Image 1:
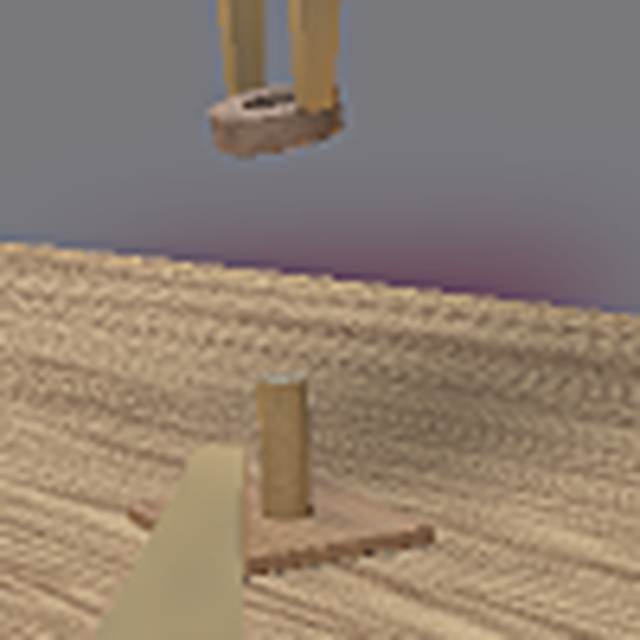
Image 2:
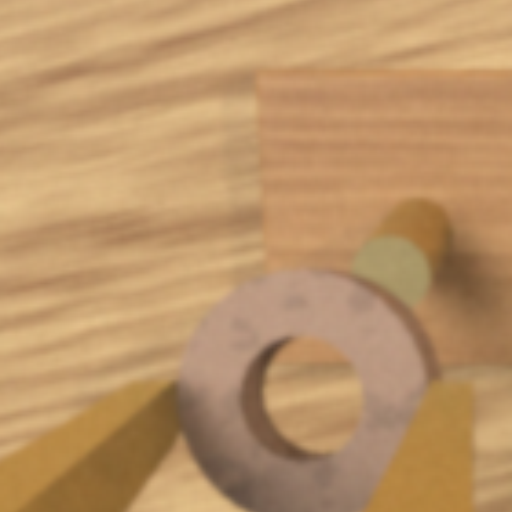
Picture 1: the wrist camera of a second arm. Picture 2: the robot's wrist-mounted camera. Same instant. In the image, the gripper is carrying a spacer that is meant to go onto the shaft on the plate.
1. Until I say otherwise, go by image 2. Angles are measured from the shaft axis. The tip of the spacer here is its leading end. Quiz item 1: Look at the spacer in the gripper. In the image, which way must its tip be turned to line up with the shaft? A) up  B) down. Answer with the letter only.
A
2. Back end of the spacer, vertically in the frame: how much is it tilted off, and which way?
12.2°, up
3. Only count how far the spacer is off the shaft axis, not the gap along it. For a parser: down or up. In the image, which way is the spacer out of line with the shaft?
down
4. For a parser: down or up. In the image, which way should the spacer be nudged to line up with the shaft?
up
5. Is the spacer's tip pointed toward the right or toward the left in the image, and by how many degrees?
Toward the right, 5.5°
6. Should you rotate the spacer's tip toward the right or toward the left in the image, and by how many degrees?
Toward the left, 5.5°
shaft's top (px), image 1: (281, 377)
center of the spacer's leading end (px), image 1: (280, 136)
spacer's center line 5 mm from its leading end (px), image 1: (274, 107)
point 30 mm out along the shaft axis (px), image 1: (275, 199)
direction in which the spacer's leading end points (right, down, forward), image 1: [0.16, 0.92, 0.37]
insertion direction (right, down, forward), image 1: [0.02, 0.98, 0.19]
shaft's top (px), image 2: (390, 274)
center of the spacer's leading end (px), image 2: (322, 392)
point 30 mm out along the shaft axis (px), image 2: (343, 348)
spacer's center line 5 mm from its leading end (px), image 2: (305, 397)
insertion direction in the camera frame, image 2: [0.03, -0.26, 0.96]
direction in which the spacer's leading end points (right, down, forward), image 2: [0.12, -0.05, 0.99]
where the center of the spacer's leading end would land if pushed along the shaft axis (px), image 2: (390, 283)
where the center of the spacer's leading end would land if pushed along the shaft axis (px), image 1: (287, 377)
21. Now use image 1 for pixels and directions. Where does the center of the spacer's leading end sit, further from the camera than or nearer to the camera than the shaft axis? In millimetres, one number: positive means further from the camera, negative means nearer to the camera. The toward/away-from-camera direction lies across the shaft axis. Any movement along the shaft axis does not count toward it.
0
